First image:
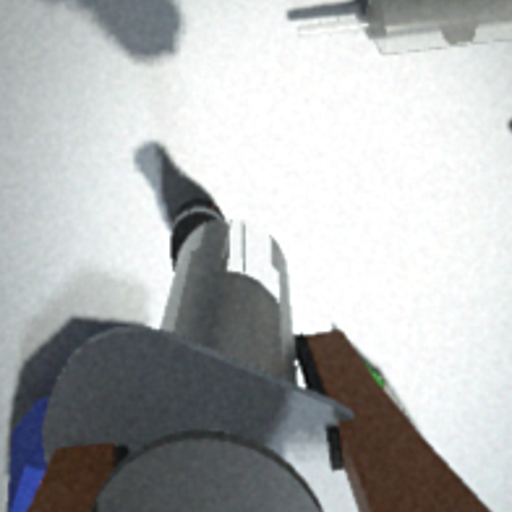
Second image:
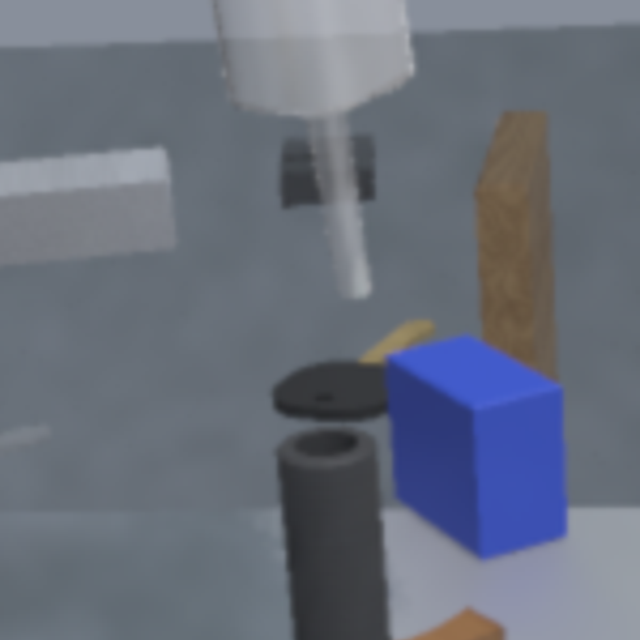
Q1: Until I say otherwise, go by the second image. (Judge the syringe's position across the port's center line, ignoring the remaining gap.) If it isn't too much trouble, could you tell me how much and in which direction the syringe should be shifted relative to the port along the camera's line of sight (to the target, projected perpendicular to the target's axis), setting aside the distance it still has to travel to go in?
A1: 28 mm toward the camera
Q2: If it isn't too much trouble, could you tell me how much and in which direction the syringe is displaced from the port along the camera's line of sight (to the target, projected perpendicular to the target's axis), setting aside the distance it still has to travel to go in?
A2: 28 mm away from the camera
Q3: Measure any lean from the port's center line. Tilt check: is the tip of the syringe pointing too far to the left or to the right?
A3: right
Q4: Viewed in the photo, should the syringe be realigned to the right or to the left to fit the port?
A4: Left
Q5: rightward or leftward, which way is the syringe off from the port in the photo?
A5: rightward
